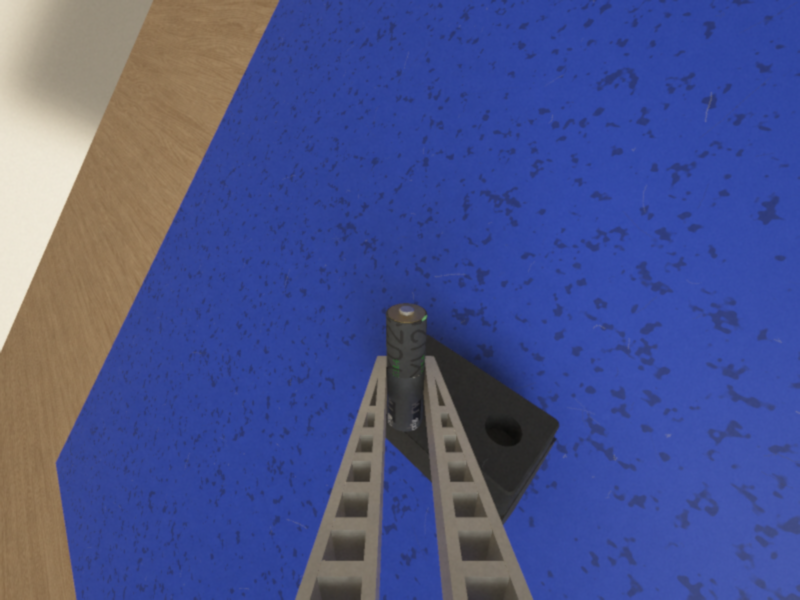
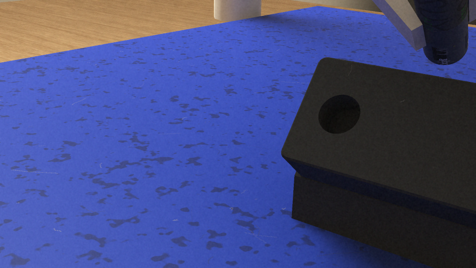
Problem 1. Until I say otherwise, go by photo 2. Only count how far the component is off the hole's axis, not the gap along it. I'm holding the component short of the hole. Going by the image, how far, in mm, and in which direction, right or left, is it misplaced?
41.7 mm, right
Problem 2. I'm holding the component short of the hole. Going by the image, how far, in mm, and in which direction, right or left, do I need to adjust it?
41.7 mm, left
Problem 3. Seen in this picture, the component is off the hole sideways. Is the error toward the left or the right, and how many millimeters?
Toward the right, 41.7 mm
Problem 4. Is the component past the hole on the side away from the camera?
Yes
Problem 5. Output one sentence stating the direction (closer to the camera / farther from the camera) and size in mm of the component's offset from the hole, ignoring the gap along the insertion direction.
The component is 3.3 mm farther from the camera.
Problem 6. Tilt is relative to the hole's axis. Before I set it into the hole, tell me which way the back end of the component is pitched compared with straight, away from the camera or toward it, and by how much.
Toward the camera by 10°
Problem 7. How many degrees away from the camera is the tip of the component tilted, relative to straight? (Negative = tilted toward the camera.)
10°
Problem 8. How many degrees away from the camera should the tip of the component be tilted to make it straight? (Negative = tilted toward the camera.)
-10°
